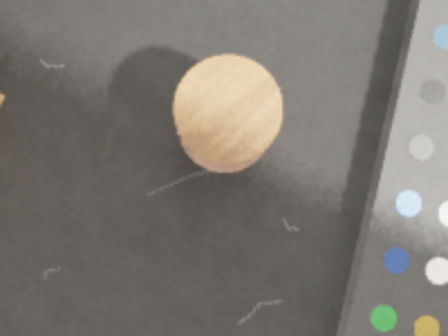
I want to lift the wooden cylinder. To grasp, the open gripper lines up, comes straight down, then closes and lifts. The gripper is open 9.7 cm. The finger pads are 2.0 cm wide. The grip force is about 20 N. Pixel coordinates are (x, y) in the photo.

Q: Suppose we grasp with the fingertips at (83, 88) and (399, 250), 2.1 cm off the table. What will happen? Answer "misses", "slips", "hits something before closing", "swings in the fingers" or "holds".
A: holds
